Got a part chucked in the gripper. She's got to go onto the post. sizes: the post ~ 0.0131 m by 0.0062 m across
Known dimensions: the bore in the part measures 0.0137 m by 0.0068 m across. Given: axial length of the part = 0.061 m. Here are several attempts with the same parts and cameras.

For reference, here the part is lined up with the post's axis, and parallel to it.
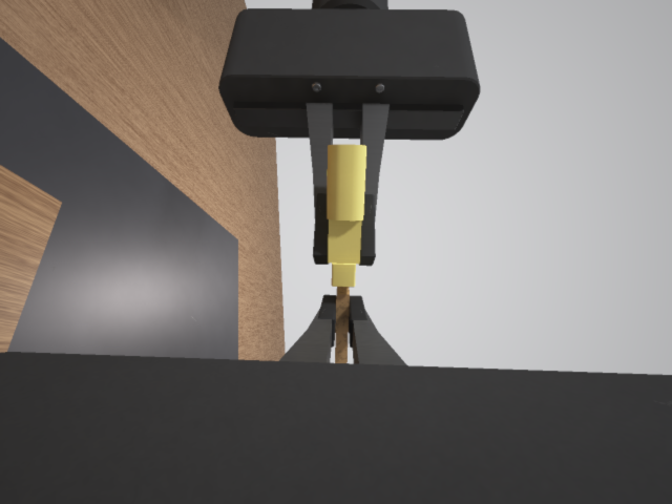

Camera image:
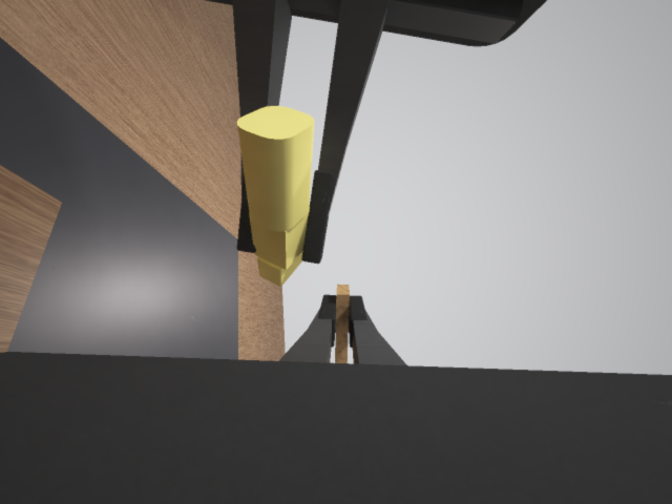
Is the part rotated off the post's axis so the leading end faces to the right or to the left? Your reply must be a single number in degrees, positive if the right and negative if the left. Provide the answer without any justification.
-4

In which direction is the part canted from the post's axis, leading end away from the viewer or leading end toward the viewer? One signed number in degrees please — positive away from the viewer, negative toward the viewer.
33

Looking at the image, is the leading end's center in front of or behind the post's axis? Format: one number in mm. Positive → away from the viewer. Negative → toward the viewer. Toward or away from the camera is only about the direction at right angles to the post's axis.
-12.8
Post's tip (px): (343, 289)

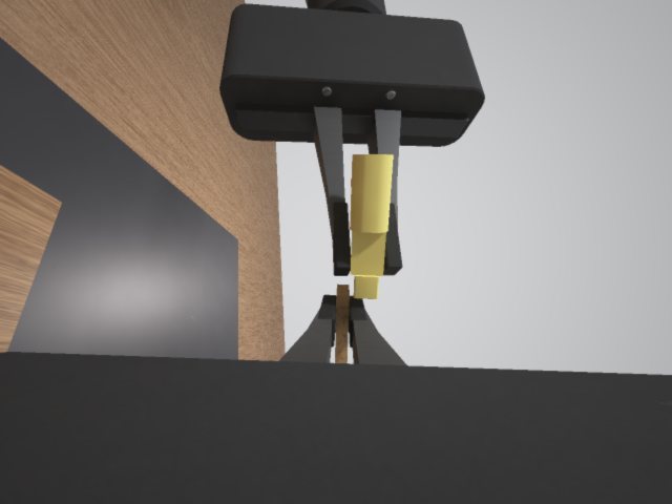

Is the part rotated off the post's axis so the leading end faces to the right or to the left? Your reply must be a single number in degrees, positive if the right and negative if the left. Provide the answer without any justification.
0

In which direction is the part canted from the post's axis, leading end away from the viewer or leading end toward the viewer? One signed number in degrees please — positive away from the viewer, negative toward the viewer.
2

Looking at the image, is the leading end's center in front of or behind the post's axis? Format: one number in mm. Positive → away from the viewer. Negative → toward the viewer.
-3.2
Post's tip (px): (343, 289)

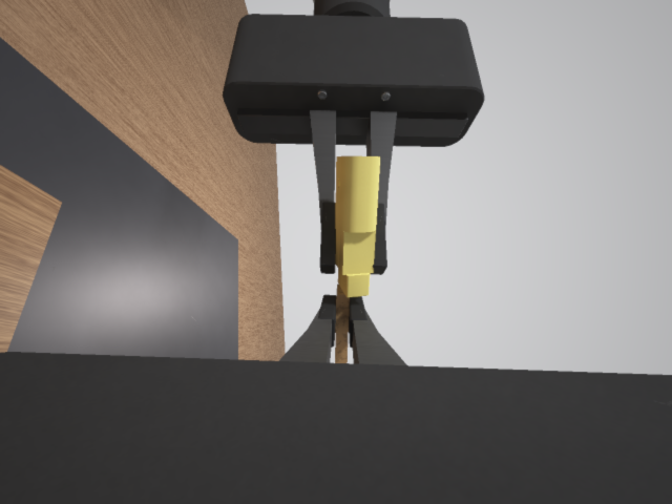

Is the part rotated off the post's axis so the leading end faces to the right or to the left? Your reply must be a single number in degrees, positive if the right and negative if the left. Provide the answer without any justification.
0

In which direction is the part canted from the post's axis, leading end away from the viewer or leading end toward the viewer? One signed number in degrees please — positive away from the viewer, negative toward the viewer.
3

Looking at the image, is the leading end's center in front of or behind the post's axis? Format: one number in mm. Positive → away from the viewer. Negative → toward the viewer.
-0.6
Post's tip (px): (343, 289)

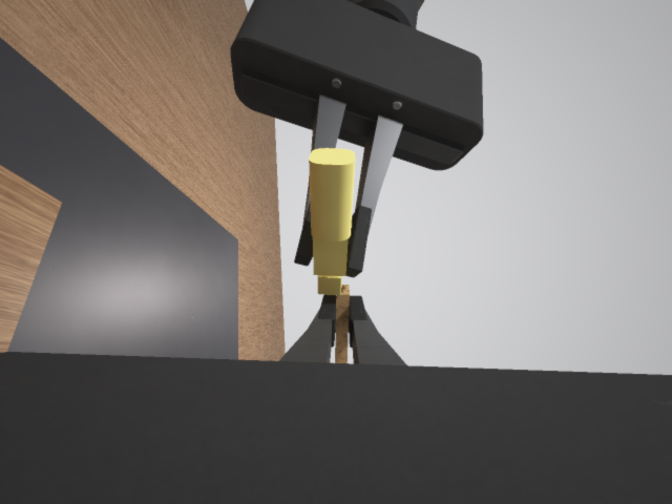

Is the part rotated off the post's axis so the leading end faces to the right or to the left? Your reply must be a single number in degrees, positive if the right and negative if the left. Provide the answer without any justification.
-1

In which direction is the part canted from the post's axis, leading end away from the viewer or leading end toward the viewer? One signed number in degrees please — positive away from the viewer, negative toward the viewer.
21

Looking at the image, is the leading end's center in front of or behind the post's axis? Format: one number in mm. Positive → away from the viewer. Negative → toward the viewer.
0.1
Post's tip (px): (343, 289)

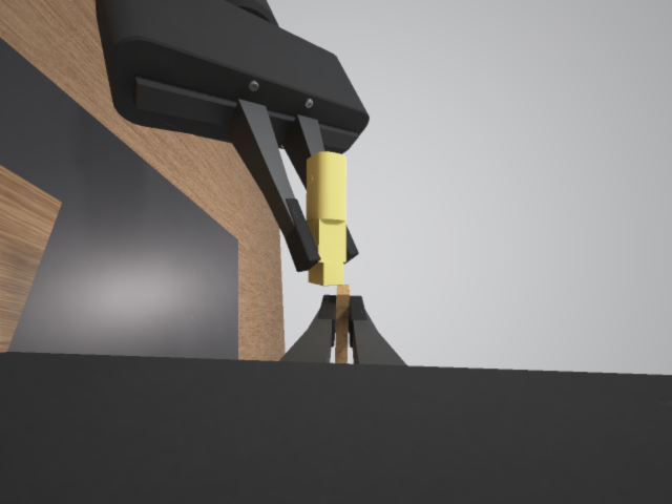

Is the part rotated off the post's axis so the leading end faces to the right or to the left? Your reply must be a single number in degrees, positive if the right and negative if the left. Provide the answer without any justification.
1

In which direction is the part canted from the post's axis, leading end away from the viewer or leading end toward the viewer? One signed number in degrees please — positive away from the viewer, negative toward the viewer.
-15

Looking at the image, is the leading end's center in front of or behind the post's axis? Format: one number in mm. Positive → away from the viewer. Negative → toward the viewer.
0.1
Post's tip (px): (343, 289)
